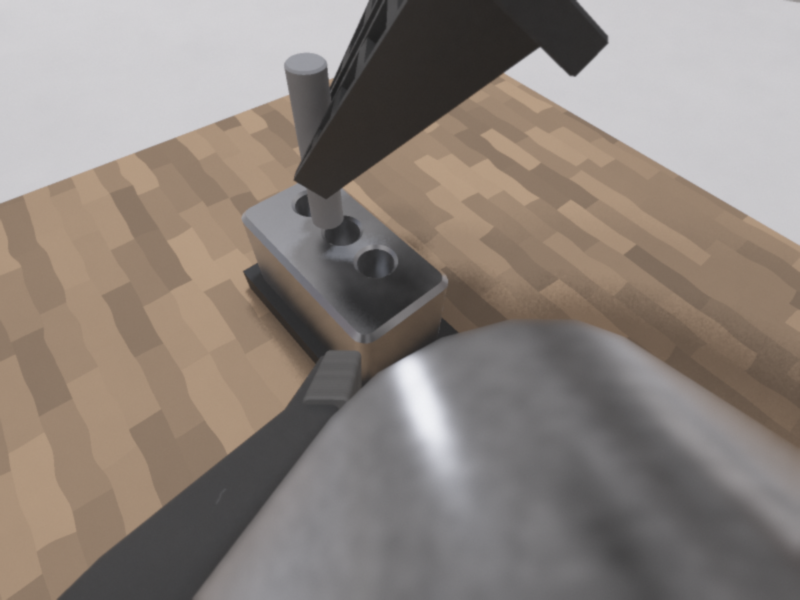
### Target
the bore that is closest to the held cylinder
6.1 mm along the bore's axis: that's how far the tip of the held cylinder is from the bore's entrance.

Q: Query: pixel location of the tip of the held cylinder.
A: [327, 219]

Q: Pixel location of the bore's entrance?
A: [342, 230]

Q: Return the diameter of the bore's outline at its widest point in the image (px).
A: 36

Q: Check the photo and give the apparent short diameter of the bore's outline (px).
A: 26

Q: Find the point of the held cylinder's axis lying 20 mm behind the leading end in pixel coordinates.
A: [320, 168]

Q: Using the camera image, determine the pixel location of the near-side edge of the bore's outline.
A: [344, 243]

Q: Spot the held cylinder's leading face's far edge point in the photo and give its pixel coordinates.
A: [326, 210]

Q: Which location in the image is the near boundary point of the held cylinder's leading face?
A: [329, 229]

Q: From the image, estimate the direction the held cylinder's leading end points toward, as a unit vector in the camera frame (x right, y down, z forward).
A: [-0.02, 0.60, 0.80]

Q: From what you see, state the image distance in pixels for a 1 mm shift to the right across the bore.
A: 3.0

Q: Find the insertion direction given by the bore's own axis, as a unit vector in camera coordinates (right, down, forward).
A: [-0.02, 0.57, 0.82]

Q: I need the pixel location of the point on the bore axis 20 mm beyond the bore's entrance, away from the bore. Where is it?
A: [336, 183]

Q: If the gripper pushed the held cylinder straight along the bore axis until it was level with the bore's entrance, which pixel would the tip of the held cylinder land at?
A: [329, 232]

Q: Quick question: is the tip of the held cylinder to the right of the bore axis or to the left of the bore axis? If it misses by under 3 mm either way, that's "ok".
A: Left

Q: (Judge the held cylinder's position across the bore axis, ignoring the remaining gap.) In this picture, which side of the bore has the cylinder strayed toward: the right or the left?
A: It has strayed toward the left.

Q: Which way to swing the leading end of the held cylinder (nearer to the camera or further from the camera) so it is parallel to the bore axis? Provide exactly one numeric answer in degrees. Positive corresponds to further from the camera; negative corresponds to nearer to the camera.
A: 2

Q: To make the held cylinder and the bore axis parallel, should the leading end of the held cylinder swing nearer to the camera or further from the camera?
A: Further

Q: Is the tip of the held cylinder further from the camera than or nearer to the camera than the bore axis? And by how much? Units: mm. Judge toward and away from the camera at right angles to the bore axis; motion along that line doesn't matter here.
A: 0 mm

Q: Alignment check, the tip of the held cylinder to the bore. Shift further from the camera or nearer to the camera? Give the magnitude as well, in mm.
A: 0 mm
